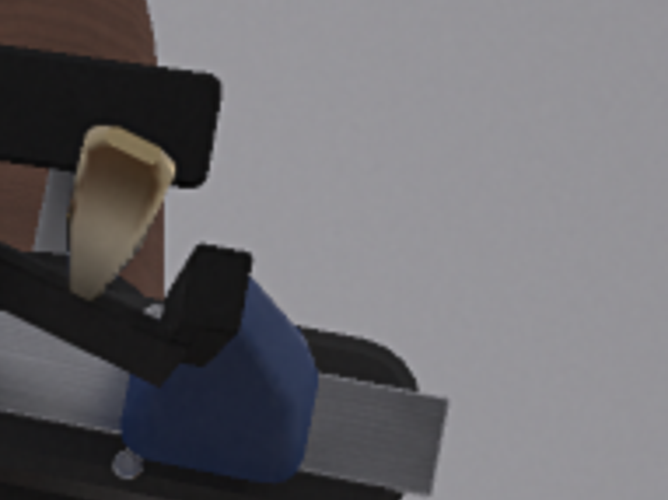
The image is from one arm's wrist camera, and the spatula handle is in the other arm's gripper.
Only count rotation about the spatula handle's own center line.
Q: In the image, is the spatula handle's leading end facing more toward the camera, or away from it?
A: toward
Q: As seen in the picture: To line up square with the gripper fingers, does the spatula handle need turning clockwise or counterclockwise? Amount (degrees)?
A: counterclockwise, 15.5 degrees
